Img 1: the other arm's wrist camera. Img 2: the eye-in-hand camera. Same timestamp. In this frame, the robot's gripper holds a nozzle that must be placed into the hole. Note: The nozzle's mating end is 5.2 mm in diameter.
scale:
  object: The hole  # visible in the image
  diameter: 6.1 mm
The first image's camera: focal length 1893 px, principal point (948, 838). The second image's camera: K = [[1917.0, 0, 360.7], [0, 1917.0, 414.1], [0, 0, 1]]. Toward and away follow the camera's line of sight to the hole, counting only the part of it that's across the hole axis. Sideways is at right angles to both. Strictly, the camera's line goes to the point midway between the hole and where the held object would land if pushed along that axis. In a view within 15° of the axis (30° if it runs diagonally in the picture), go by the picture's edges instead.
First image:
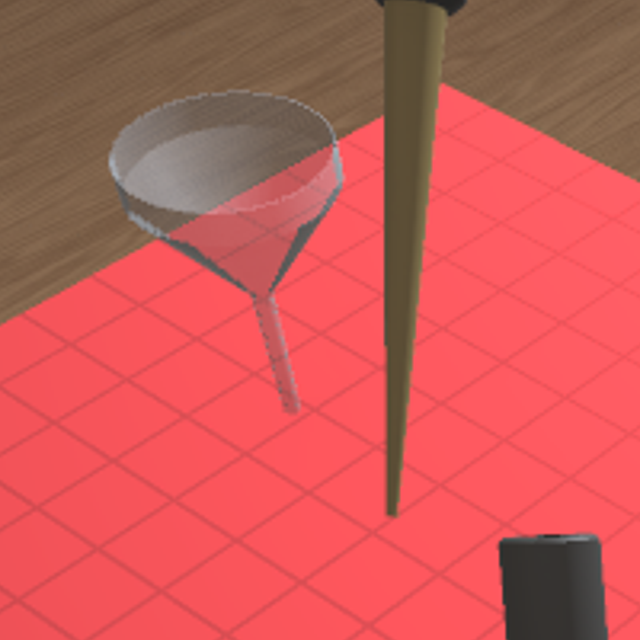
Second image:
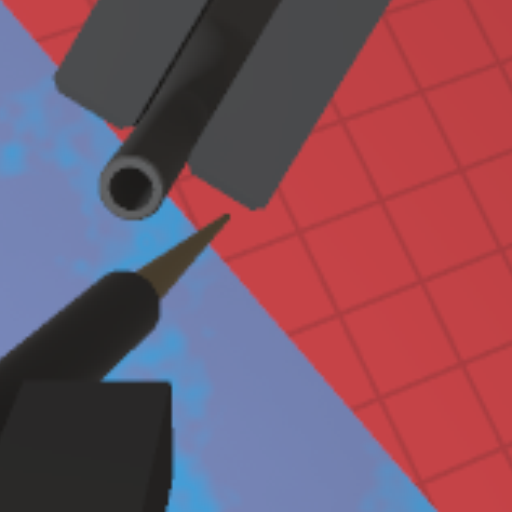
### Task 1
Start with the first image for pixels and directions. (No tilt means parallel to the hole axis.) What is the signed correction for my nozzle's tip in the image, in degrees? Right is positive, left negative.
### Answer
8°

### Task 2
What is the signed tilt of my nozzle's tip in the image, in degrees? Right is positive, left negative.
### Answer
-8°

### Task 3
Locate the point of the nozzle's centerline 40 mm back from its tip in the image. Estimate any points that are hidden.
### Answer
(413, 46)

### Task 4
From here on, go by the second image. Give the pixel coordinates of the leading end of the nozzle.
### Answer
(226, 217)

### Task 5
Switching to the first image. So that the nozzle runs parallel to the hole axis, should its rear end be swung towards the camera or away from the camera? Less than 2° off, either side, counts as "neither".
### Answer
neither

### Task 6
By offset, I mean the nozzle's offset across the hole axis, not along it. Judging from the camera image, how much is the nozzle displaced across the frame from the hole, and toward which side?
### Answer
13.6 mm toward the left

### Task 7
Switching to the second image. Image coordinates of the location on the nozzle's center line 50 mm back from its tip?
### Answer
(109, 320)

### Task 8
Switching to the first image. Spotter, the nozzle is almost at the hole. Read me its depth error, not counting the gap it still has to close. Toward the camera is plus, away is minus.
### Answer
+1.0 mm

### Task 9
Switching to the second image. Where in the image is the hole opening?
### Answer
(131, 188)

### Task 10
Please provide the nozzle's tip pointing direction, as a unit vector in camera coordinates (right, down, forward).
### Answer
[0.20, -0.32, 0.93]

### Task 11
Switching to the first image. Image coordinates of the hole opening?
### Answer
(549, 536)

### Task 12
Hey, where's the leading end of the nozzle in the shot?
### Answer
(391, 517)

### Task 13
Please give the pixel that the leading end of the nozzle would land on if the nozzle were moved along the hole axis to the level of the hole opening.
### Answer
(394, 544)

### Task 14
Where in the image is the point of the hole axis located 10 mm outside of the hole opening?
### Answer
(539, 424)

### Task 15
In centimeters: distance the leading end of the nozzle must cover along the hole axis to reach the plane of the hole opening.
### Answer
0.24 cm

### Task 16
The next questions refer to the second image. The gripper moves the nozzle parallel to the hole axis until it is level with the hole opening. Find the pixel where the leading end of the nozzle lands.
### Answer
(228, 212)

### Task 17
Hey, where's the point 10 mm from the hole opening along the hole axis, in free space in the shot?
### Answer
(117, 208)
